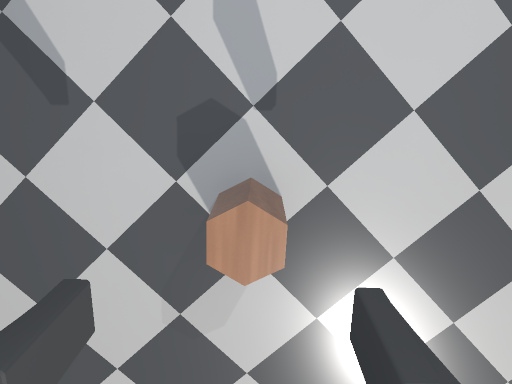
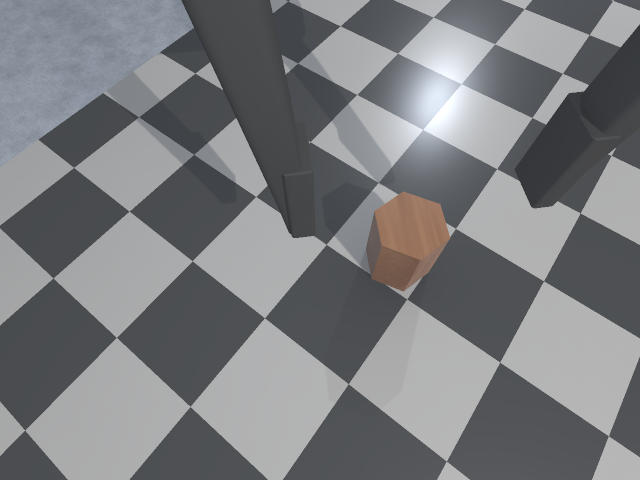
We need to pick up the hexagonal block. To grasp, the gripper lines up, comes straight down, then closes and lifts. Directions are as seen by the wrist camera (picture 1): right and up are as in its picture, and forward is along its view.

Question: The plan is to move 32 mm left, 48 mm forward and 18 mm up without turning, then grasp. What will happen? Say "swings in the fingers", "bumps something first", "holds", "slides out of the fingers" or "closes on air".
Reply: bumps something first

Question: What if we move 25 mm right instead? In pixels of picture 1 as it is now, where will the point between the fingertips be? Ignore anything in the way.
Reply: (304, 310)

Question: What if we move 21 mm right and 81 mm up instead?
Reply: (291, 42)

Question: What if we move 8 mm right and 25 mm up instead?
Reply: (247, 227)

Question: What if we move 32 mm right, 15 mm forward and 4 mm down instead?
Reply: (318, 307)

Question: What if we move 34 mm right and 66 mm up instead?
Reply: (335, 92)

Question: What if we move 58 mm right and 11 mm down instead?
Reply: (412, 346)
